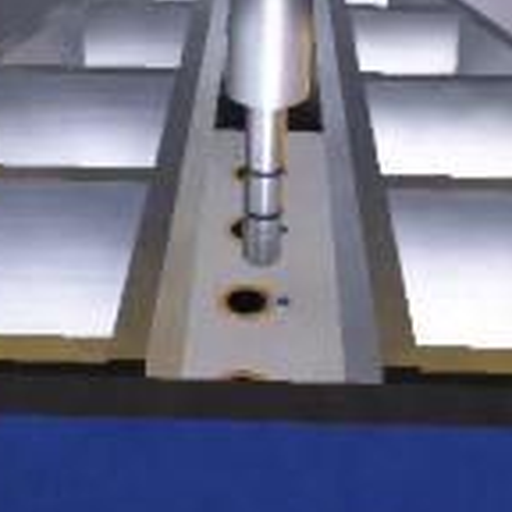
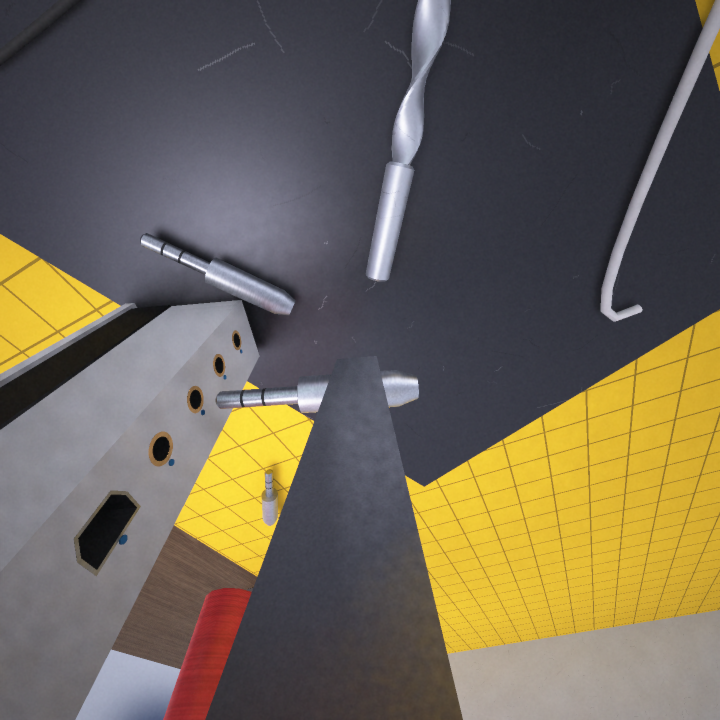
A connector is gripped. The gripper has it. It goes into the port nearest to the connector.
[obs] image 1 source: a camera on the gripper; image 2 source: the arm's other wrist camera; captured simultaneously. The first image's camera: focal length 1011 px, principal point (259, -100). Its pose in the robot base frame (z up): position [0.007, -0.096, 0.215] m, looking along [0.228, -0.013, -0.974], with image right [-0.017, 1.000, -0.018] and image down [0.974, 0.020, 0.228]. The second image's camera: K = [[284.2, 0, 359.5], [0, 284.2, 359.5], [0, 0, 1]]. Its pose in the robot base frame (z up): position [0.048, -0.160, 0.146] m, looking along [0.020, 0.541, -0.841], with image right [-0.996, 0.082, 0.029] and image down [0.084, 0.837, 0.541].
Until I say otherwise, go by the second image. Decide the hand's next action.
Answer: Shift the connector 1 mm up in the image and 3 mm closer to the camera. Then push it straight in.
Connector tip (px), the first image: (260, 259)
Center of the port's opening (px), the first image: (245, 301)
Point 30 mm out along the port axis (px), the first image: (248, 134)
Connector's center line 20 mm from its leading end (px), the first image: (264, 148)
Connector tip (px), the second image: (218, 400)
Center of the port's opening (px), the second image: (195, 399)
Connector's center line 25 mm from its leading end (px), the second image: (287, 395)
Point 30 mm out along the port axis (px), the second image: (280, 392)
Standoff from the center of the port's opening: 7 mm
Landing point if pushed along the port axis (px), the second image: (199, 401)
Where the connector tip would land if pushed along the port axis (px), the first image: (260, 296)
